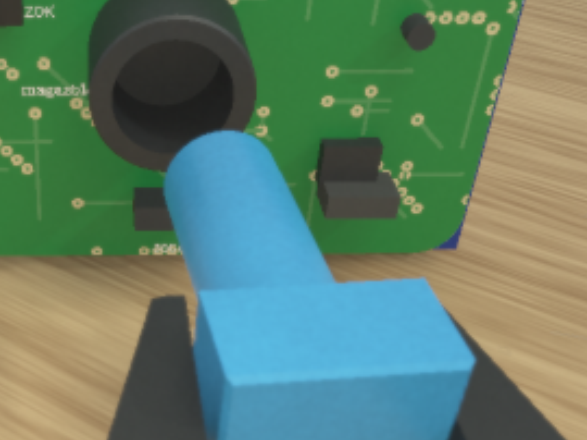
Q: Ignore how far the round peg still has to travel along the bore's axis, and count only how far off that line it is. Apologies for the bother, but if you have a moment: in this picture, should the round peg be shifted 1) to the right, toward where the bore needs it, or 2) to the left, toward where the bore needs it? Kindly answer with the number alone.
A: 2
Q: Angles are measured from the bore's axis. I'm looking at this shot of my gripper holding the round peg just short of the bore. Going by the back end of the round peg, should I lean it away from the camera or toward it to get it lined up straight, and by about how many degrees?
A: Toward the camera, 1.6°
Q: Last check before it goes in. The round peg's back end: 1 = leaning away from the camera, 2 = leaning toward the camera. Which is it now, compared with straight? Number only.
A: 1
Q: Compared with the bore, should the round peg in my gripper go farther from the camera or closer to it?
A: It should go closer to the camera.
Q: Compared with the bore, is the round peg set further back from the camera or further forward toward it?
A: Further back
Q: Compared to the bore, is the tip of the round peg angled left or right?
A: Left.
